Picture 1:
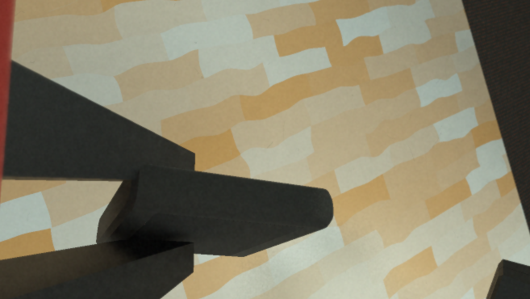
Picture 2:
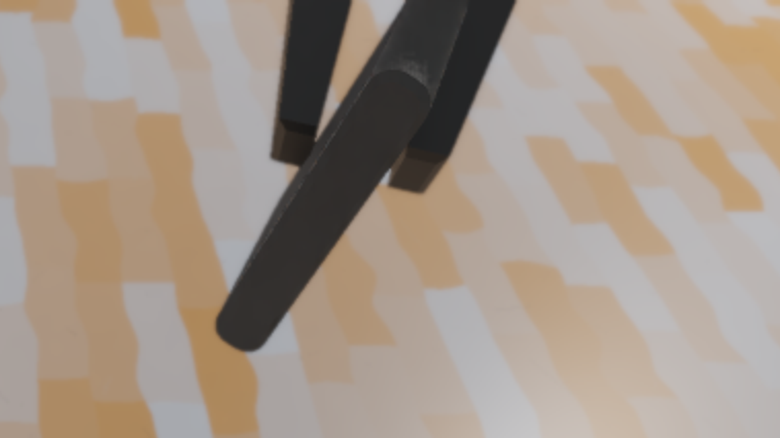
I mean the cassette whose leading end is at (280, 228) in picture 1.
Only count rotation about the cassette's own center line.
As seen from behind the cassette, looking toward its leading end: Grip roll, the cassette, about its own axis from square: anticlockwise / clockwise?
anticlockwise
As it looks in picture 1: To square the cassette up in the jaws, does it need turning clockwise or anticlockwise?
clockwise
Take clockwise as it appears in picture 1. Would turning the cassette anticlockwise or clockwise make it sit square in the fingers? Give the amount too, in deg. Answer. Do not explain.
clockwise, 16°
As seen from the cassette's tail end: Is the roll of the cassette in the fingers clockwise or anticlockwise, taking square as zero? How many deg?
anticlockwise, 16°
